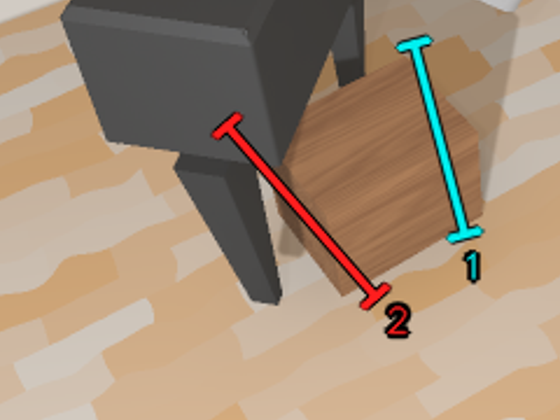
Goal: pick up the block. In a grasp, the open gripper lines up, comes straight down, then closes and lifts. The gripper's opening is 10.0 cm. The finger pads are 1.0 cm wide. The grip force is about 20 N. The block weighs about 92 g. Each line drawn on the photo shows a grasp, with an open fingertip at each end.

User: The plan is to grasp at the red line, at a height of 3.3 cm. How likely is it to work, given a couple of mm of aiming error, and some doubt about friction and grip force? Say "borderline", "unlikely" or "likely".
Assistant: likely
